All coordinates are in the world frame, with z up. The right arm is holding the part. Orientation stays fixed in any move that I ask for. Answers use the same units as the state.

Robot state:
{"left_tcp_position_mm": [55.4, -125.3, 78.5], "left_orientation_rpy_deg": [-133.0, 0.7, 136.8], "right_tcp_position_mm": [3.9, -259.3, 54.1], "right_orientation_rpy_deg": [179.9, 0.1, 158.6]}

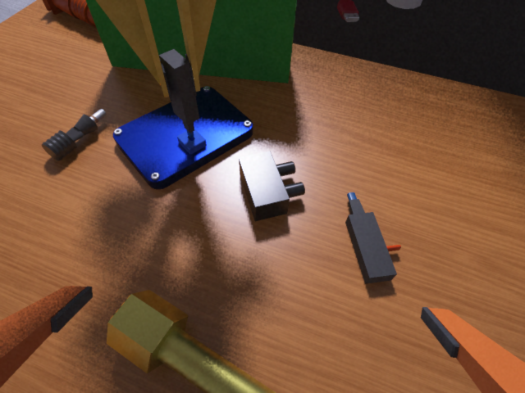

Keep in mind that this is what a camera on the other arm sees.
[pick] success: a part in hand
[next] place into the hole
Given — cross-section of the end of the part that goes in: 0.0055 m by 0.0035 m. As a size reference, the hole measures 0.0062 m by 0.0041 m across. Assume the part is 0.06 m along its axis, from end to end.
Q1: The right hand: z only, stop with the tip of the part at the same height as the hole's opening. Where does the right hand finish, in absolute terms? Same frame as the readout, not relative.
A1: [3.9, -259.3, 51.8]

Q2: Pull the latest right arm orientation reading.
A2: [179.9, 0.1, 158.6]
